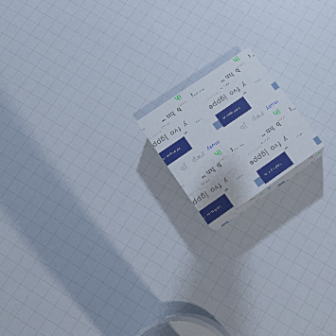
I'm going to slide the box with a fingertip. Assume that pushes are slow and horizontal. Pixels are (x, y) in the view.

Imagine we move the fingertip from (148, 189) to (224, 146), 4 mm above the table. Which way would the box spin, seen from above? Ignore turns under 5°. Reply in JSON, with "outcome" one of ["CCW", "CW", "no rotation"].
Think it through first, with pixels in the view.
In the view, it goes mostly right.
The center of mass is at (232, 138). Projected to the push's height, it's at (234, 142).
The push's line passes through the center of mass.
Pushing right, through the center of mass, slides it with almost no turn.
Answer: {"outcome": "no rotation"}
